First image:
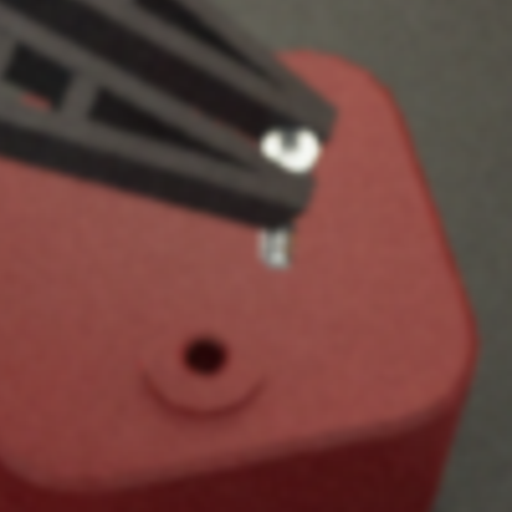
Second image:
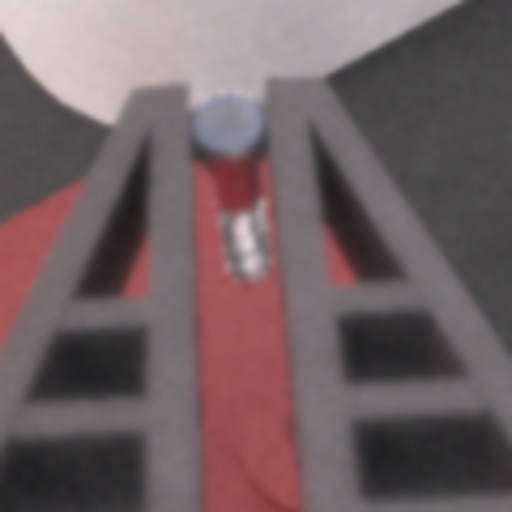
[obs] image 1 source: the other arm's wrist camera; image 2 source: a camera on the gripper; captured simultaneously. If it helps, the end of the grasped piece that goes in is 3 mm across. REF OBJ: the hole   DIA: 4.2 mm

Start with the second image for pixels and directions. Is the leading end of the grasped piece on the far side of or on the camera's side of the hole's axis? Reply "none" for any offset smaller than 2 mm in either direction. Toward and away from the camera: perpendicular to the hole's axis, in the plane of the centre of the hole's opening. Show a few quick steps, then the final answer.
The second image: tip at [249, 264], hole at [324, 427]
The first image: tip at [276, 257], hole at [204, 354]
Let g be the gap along the axis, d the offset away from the second image's camera, and s the offset to the right in the second image
s ≈ -4.7 mm
In the second image it looks 10.2 mm out along the axis: 0.41 g + 0.91 d + 0.04 s = 10.2
In the first image it looks 9.5 mm out along the axis: 0.49 g - 0.24 d - 0.84 s = 9.5
Solving: g = 13.9 mm, d = 5.2 mm
So: far side
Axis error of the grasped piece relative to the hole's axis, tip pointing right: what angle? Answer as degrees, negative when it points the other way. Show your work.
Tip at [249, 264]
10 mm back along its center line: [237, 183]
If it were straight, that would be at [245, 182]
The difference has a component of 8.2 px left
At about 16.46 px/mm, that's 8.2 / 16.46 = 0.5 mm
Its top leans asin(0.5 / 10) = 3° that way, so its tip points right
So: 3
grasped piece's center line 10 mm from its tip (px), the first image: [284, 194]
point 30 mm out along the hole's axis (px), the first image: [214, 185]
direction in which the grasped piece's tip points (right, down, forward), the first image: [-0.03, 0.53, 0.85]
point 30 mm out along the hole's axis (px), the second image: [327, 200]
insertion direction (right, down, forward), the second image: [0.05, 0.61, 0.79]
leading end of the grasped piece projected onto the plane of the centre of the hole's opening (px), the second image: [255, 360]
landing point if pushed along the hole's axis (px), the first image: [268, 330]
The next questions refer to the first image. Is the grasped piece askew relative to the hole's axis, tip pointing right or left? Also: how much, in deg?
1 degree left
